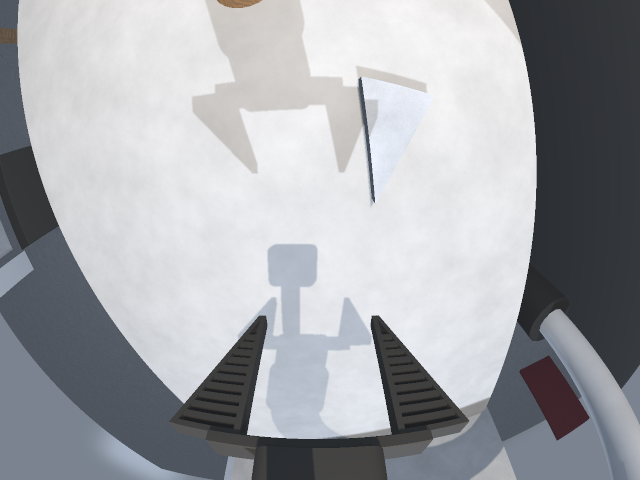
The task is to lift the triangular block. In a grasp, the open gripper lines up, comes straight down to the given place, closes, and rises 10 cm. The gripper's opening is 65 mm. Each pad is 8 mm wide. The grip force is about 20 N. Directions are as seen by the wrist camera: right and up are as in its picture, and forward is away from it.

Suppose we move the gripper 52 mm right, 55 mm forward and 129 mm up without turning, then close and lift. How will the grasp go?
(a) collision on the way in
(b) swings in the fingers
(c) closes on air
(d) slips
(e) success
e

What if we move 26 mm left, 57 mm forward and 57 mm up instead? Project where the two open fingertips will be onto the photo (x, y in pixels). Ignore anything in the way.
(248, 232) and (326, 231)

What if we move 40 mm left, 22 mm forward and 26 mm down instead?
(222, 342) and (308, 346)

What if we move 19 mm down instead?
(268, 347) and (369, 347)

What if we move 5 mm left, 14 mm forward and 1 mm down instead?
(263, 315) and (359, 315)

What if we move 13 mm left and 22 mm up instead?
(245, 285) and (351, 285)

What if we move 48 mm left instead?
(197, 315) and (294, 320)

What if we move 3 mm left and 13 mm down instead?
(262, 339) and (364, 340)

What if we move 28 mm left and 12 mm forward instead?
(231, 313) and (326, 316)
